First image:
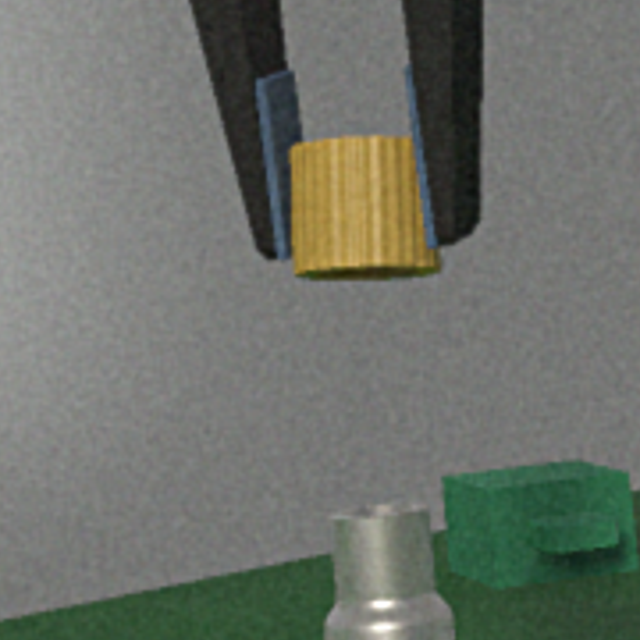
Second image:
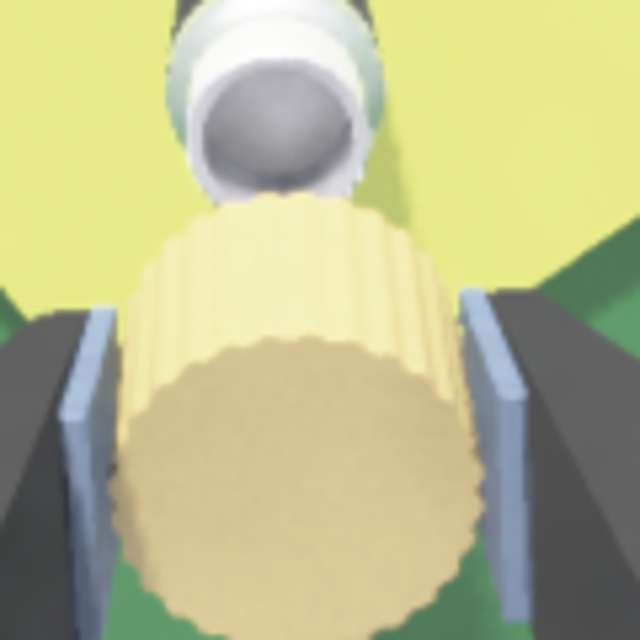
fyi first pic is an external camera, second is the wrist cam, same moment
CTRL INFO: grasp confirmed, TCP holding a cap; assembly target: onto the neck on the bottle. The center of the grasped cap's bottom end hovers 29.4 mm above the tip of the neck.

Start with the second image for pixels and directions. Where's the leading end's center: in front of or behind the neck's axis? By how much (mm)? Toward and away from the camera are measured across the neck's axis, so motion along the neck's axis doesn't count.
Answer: behind, 4.2 mm
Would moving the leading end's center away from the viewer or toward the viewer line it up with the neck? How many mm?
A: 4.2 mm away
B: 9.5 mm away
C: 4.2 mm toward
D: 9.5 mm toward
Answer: C
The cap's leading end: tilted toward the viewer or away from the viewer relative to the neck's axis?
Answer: toward
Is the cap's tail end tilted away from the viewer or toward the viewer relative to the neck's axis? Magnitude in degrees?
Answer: away, 9°
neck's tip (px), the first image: (378, 509)
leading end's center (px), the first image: (367, 273)
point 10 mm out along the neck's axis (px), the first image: (371, 429)
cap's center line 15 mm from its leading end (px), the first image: (364, 157)
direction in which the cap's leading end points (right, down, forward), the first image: [0.03, 0.96, -0.29]
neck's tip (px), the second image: (277, 141)
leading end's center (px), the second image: (290, 343)
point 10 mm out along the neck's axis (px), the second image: (279, 181)
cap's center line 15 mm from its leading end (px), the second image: (295, 483)
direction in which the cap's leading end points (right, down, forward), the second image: [-0.03, -0.46, 0.89]
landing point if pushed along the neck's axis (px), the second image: (283, 199)
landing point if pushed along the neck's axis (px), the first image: (388, 505)
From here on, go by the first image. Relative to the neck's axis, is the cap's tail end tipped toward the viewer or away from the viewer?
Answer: away
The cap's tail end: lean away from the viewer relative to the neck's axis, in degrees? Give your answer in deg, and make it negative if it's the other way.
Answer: 8
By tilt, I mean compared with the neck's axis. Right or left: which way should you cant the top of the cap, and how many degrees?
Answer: Left, 4 degrees
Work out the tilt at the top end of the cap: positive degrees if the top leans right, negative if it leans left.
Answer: +4°
